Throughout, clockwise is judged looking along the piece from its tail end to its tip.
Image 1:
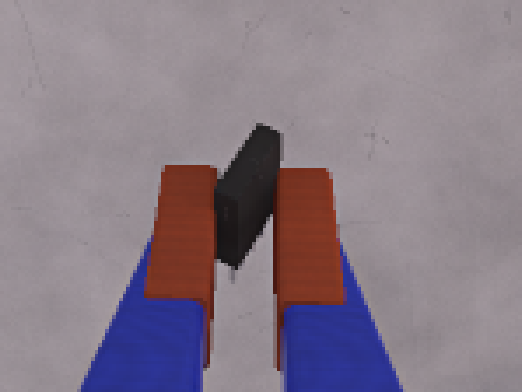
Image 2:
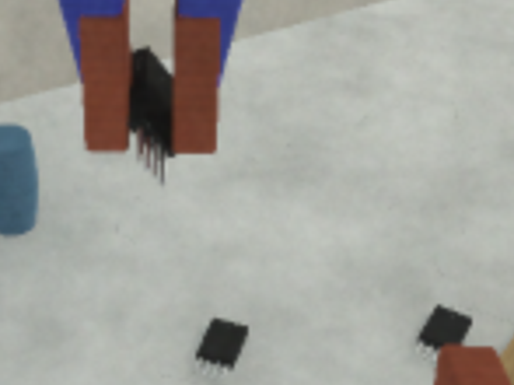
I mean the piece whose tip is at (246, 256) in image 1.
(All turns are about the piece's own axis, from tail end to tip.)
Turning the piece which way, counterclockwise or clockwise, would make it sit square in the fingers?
counterclockwise
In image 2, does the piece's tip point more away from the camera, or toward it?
toward
